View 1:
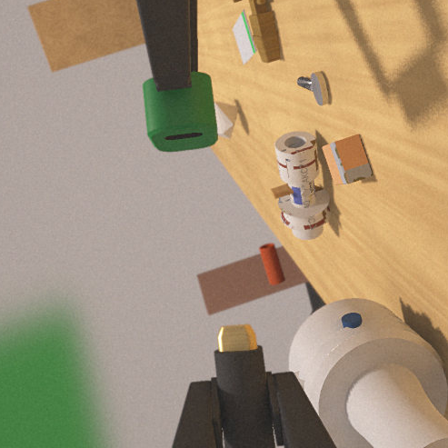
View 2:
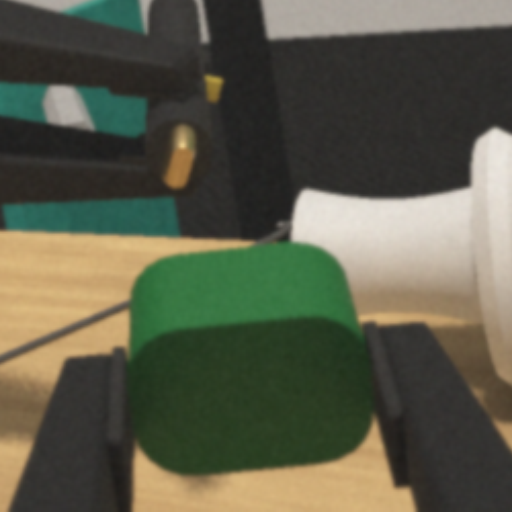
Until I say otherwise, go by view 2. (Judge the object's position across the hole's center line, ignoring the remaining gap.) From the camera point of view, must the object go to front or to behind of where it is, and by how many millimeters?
To front, 8.4 mm
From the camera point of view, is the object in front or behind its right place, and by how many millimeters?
Behind, 8.4 mm
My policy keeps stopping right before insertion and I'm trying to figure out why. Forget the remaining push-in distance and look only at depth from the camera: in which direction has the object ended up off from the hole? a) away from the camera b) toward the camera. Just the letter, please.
a
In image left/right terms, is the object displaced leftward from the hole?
Yes
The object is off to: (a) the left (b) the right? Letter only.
a
